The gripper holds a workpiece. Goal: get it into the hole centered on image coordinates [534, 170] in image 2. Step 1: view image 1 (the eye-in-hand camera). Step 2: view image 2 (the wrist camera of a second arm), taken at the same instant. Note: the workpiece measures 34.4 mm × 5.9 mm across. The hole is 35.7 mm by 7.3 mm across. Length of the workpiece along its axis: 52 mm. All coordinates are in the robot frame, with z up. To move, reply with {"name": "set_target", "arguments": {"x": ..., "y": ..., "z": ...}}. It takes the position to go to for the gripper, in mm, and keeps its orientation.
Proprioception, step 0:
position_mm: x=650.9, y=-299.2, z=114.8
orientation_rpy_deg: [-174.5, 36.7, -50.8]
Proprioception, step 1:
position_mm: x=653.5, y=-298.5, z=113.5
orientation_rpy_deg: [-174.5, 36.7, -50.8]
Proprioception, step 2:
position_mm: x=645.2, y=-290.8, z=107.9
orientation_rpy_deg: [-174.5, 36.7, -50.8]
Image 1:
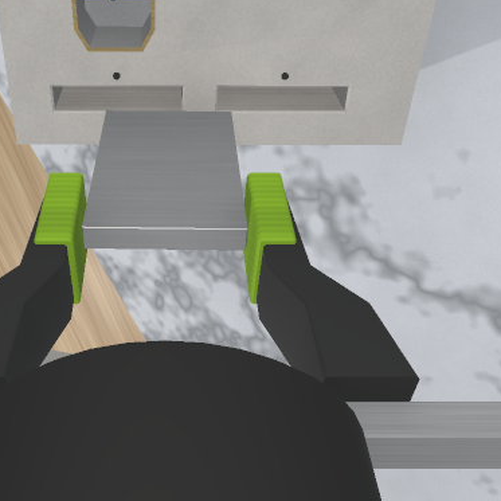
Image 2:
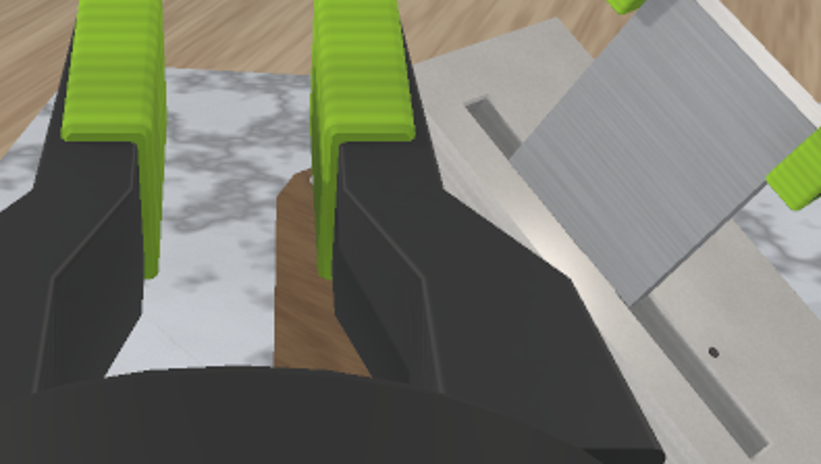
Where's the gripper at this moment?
x=645.2, y=-290.8, z=107.9
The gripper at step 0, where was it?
x=650.9, y=-299.2, z=114.8
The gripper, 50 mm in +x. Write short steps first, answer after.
Now at x=645.2, y=-290.8, z=107.9
Move by x=50.0, y=0.0, z=0.0
x: 645.2 + 50.0 = 695.2
y: -290.8 + 0.0 = -290.8
z: 107.9 + 0.0 = 107.9
So: {"name": "set_target", "arguments": {"x": 695.2, "y": -290.8, "z": 107.9}}
